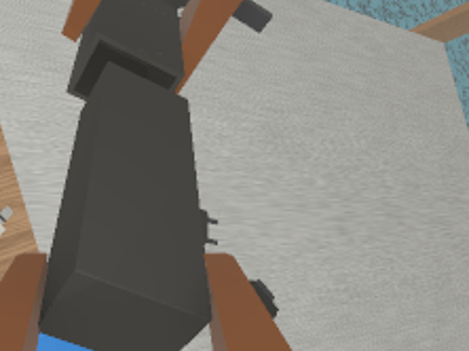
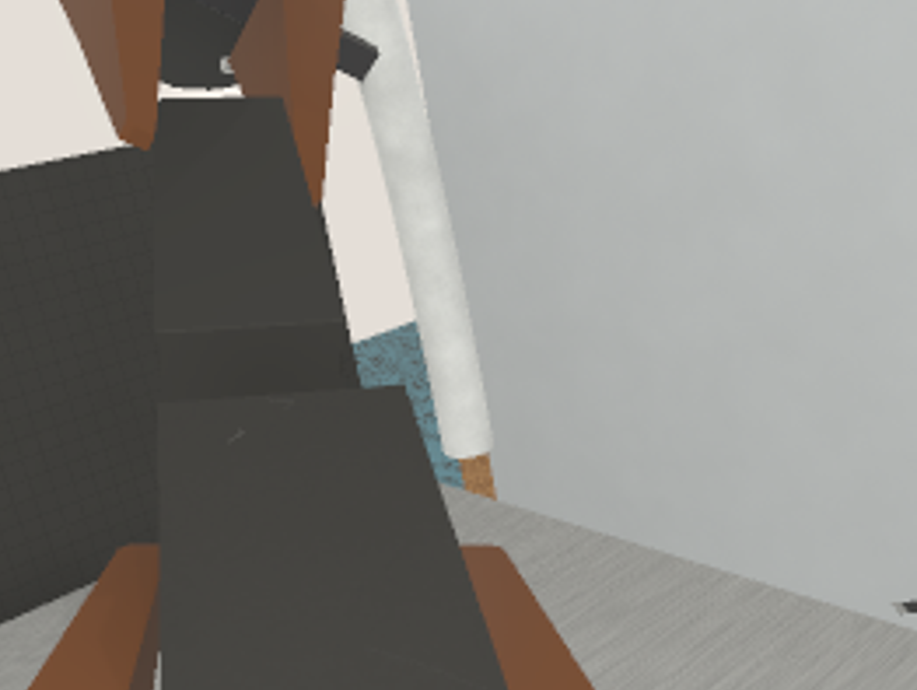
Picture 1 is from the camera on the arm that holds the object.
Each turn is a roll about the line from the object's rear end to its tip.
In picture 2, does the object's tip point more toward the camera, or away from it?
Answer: toward

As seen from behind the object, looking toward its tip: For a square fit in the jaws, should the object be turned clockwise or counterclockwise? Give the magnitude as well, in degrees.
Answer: counterclockwise, 27°
